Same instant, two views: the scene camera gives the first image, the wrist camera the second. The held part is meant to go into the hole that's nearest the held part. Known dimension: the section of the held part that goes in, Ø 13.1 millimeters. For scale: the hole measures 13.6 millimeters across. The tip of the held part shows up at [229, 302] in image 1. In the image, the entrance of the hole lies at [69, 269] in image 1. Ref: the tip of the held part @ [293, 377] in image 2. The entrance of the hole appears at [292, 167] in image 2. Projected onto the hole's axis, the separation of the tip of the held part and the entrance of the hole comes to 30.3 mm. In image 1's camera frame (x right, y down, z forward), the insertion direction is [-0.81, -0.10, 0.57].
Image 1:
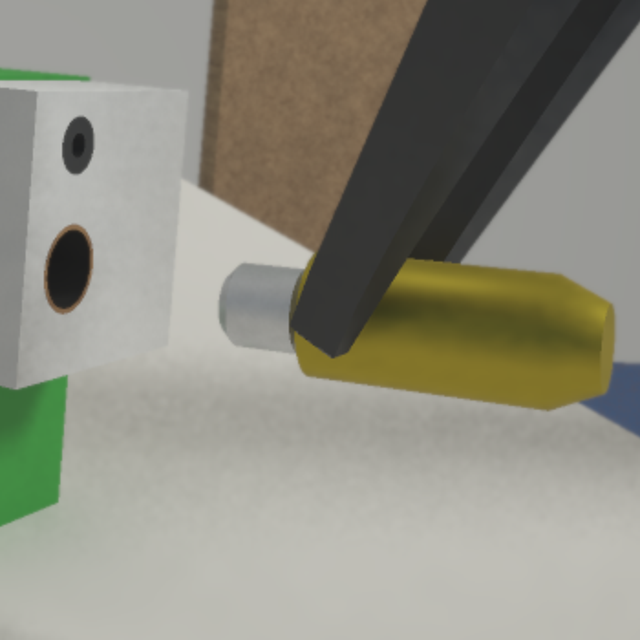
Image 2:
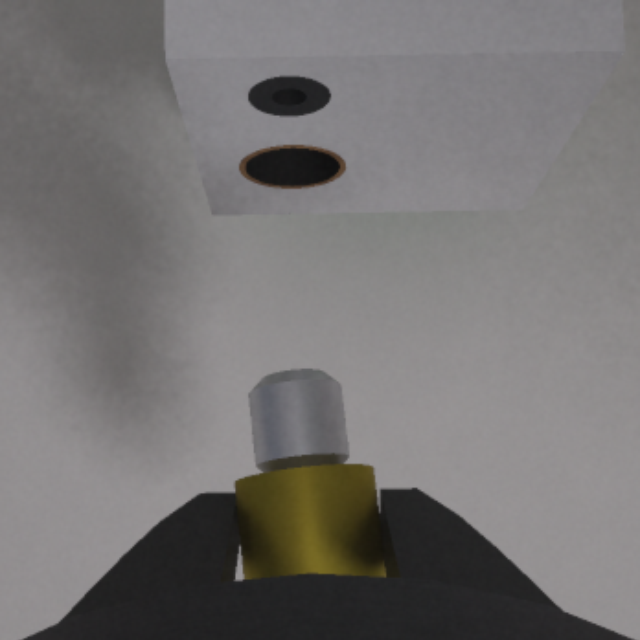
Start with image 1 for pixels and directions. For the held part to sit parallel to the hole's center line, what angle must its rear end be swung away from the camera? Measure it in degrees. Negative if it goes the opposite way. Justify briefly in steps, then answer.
If it were straight, the held part would be seen about 65° from end-on
It's seen about 69° from end-on
Its rear end leans 69 - 65 = 4° further from the camera, so its leading end points nearer to the camera
So: -4

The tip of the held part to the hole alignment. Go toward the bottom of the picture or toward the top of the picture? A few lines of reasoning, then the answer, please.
Leading end at [229, 302], hole at [69, 269]
Gap along the axis ≈ 30.3 mm
Pushed straight in, it lands at [67, 272]
Its miss has a component of 3.9 px toward the bottom of the picture
Scale that way ≈ 5.95 px/mm
Offset = 3.9 / 5.95 = 0.7 mm
So: Up

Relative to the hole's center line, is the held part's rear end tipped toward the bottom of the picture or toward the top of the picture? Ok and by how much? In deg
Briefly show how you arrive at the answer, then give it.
Leading end at [229, 302]
50 mm back along its center line: [565, 343]
If it were straight, that would be at [556, 364]
The difference has a component of 22.1 px toward the top of the picture
At about 7.23 px/mm, that's 22.1 / 7.23 = 3.1 mm
Its rear end leans asin(3.1 / 50) = 4° that way, so its leading end points toward the bottom of the picture
So: 4° up
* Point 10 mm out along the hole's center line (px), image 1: [120, 278]
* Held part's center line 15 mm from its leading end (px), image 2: [305, 482]
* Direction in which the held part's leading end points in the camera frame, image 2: [-0.11, -0.98, 0.15]
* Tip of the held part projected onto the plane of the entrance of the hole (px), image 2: [289, 169]

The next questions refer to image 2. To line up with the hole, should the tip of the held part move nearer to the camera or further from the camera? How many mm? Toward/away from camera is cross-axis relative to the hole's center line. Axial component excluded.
0.6 mm nearer

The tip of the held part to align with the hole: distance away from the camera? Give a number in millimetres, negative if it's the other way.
-0.6
